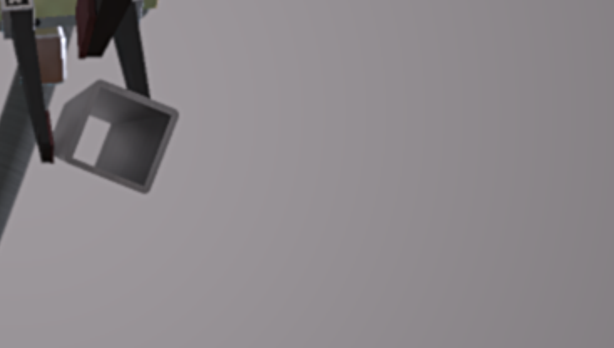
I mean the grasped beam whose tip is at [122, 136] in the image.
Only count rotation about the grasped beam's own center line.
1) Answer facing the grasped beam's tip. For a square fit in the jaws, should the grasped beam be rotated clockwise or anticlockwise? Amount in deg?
27 deg anticlockwise

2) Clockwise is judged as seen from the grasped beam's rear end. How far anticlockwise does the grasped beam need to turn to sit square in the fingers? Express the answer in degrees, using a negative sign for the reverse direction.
-27
